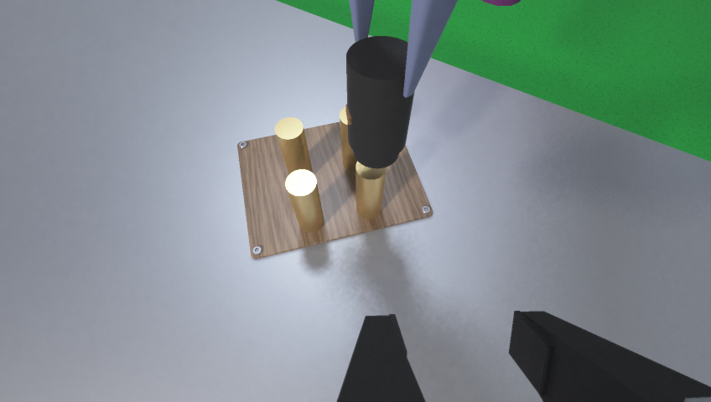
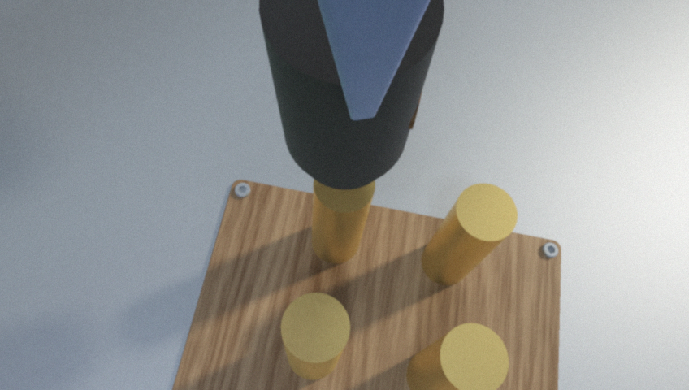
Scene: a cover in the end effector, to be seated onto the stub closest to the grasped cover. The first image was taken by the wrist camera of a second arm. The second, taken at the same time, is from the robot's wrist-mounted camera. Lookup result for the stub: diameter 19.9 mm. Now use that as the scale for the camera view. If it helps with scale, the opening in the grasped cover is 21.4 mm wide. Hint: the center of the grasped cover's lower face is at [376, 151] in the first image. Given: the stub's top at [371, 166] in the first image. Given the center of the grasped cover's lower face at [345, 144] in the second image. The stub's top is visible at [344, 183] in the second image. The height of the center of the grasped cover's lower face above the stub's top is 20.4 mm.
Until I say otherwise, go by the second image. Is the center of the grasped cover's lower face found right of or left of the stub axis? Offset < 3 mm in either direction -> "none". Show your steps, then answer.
Leading end at [345, 144], stub at [344, 183]
Gap along the axis ≈ 20.4 mm
Pushed straight on, it lands at [341, 174]
Its miss has a component of 4.8 px left
Scale that way ≈ 3.11 px/mm
Offset = 4.8 / 3.11 = 1.5 mm
=> none

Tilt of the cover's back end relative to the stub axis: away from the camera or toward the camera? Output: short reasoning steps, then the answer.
If it were straight, the cover would be seen about 29° from end-on
It's seen about 24° from end-on
Its back end leans 29 - 24 = 5° toward the camera, so its leading end points away from the camera
=> Toward

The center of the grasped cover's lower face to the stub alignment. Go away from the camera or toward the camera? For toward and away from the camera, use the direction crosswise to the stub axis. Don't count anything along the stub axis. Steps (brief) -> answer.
The second image: leading end at [345, 144], stub at [344, 183]
The first image: leading end at [376, 151], stub at [371, 166]
Let g be the gap along the axis, d the offset away from the second image's camera, and s the offset to the right in the second image
s ≈ -1.5 mm
In the second image it looks 11.1 mm out along the axis: 0.42 g + 0.91 d + 0.01 s = 11.1
In the first image it looks 9.7 mm out along the axis: 0.56 g - 0.77 d - 0.3 s = 9.7
Solving: g = 20.4 mm, d = 2.8 mm
=> Toward
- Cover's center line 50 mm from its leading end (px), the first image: [381, 81]
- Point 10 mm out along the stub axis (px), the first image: [371, 158]
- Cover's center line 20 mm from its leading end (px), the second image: [346, 113]
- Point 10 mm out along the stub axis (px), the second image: [346, 170]
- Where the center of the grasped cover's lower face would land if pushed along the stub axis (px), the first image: [374, 169]

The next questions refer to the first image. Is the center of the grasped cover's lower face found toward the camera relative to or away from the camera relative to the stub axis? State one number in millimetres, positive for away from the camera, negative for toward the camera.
-2.1

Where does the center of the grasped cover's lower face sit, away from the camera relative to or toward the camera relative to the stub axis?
Toward
